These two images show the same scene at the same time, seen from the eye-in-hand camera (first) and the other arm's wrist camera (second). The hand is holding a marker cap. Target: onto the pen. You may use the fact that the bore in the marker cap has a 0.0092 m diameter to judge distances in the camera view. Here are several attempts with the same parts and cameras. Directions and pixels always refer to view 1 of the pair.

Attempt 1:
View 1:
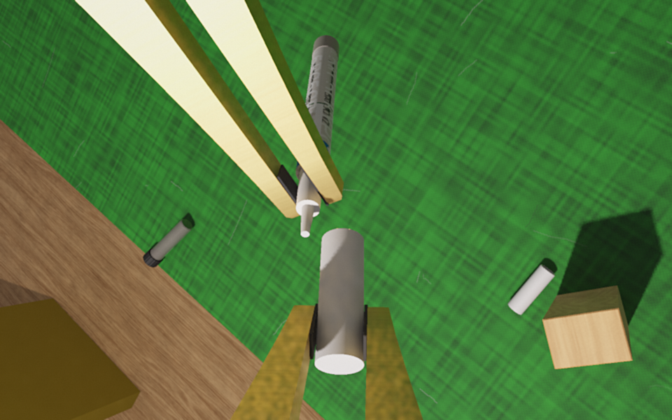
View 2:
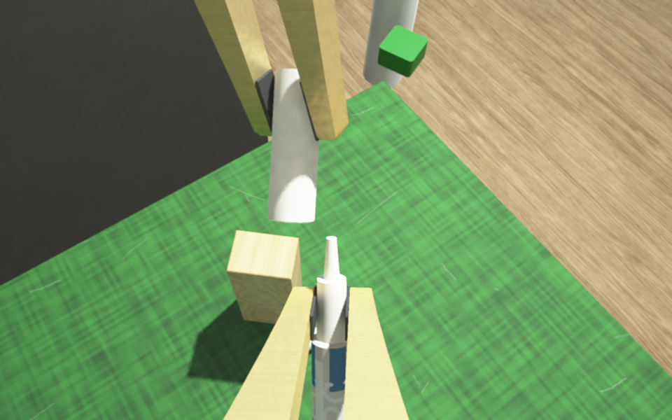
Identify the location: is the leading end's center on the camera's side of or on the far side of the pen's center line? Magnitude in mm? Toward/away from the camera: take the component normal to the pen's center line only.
Camera's side, 2.5 mm
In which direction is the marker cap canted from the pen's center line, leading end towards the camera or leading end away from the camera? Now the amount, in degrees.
Towards, 8°
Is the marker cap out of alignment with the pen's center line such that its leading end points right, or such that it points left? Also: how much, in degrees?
Left, 1°
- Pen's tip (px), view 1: x=305, y=234

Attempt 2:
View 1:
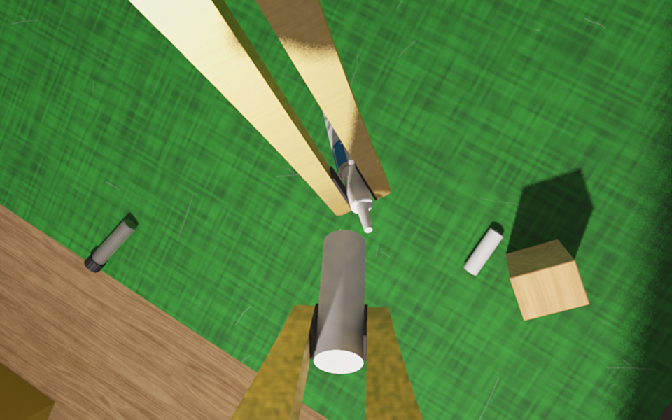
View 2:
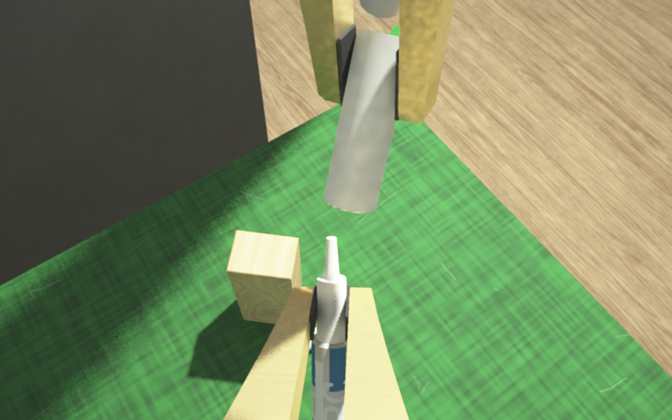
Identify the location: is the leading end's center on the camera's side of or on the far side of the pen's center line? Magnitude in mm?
Camera's side, 10.4 mm
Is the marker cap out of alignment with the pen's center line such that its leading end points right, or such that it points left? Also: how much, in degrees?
Right, 12°
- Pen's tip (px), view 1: x=368, y=230

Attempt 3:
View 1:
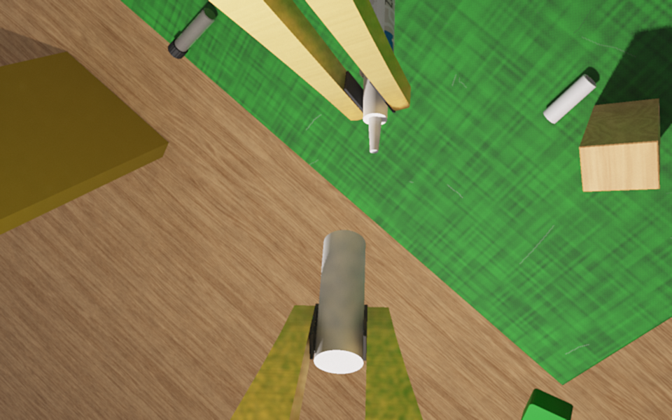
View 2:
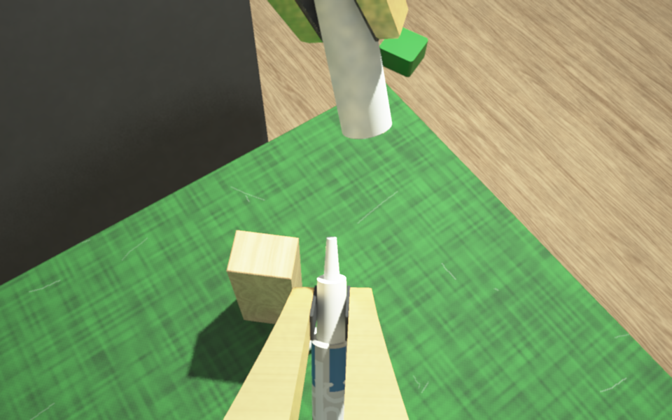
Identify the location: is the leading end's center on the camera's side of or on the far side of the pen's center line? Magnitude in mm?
Far side, 4.0 mm
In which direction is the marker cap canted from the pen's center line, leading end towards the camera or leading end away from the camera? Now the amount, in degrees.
Away, 21°
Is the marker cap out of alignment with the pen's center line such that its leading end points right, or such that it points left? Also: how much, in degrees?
0°
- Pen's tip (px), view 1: x=374, y=151

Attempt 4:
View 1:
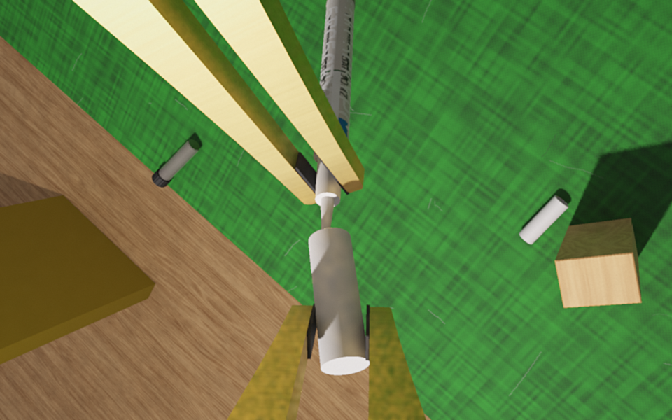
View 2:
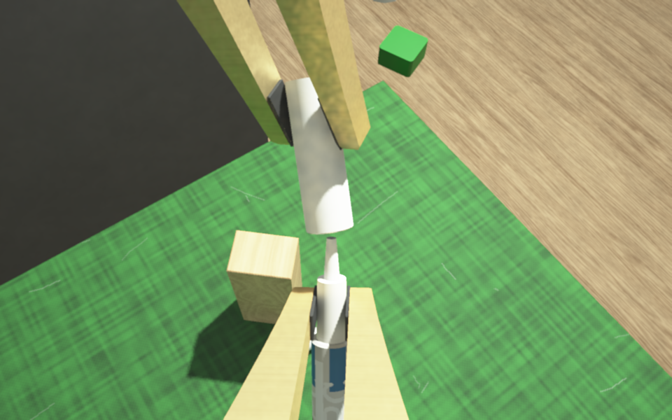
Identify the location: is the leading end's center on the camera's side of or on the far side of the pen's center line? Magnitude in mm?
Far side, 1.1 mm
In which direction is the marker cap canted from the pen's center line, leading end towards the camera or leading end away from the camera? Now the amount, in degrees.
Away, 1°
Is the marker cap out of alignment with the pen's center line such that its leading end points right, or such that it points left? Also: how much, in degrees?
Left, 9°
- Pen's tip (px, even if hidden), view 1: x=325, y=230
